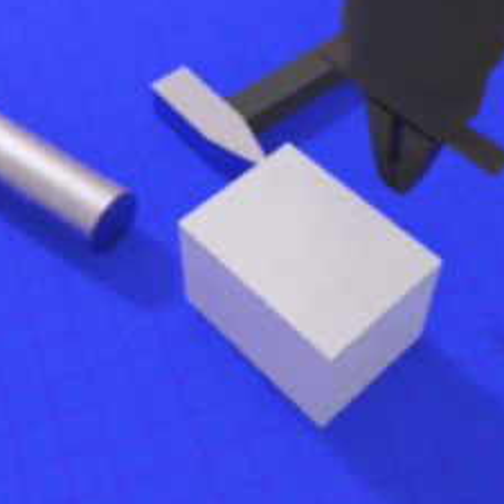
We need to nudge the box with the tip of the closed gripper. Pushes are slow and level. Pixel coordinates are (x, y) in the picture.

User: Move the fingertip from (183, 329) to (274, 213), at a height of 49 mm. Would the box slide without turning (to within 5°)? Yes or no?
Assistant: No
